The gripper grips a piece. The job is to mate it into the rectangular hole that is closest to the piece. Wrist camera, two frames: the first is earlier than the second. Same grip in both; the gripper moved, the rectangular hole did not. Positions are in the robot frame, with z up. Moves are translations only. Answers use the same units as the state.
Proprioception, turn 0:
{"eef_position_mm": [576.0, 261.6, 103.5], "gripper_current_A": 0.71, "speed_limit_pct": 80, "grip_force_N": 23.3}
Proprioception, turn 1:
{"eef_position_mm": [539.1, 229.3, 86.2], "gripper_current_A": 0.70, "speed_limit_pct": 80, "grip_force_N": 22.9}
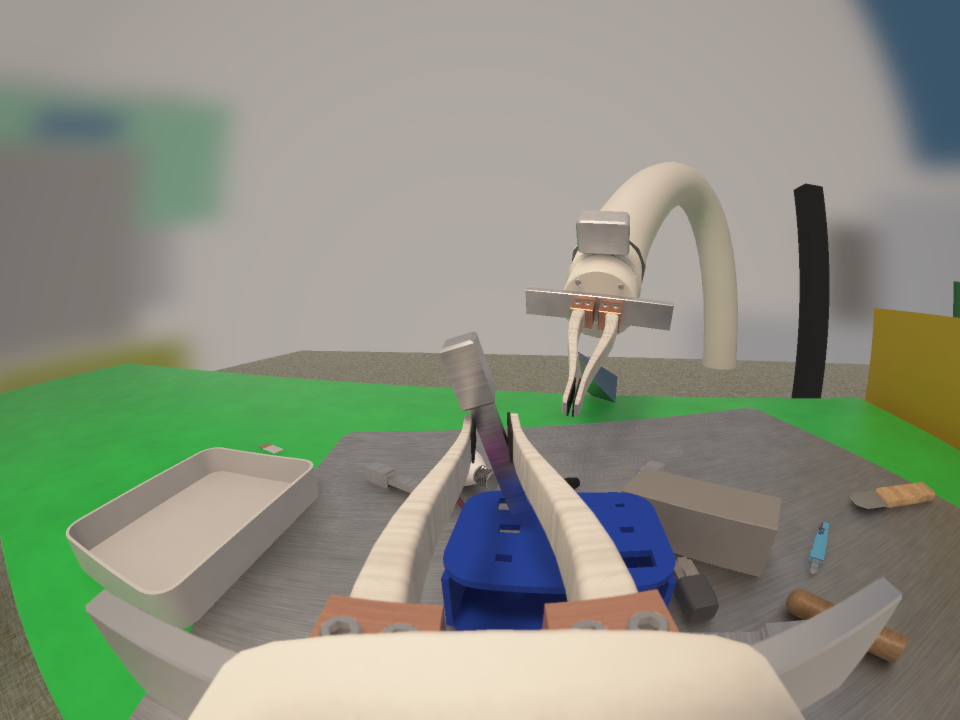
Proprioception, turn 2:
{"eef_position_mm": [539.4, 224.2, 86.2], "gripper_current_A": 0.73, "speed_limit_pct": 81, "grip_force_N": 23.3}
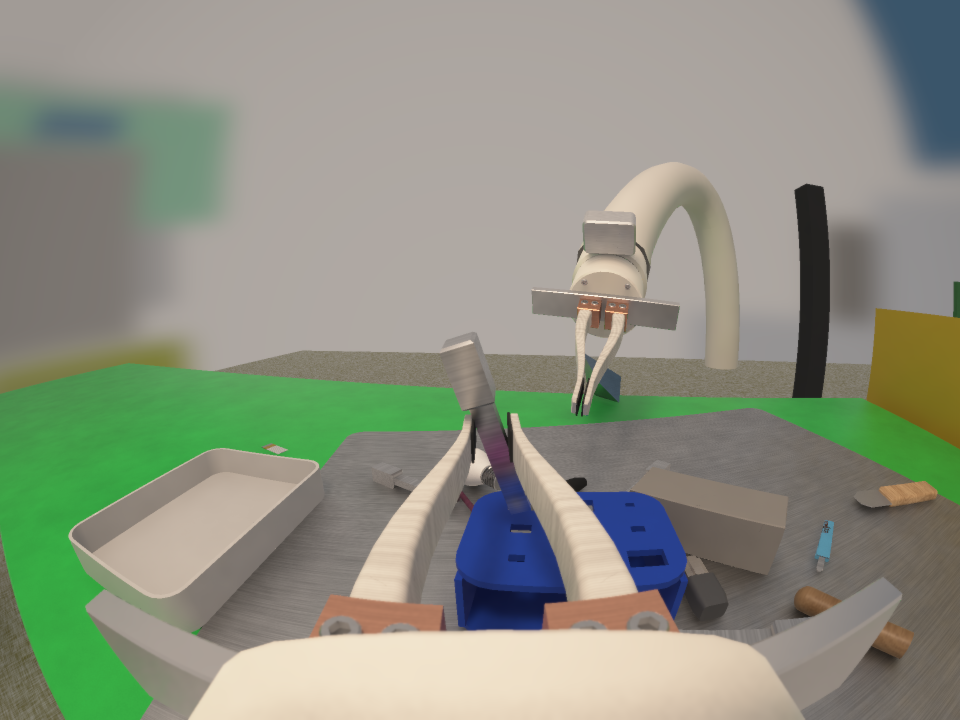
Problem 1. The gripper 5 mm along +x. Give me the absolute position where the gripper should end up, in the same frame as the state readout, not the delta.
[544.4, 224.2, 86.2]
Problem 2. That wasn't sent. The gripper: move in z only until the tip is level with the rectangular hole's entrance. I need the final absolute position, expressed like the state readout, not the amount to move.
[539.4, 224.2, 73.2]
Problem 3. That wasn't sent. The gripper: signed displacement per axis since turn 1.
[0.3, -5.1, 0.0]
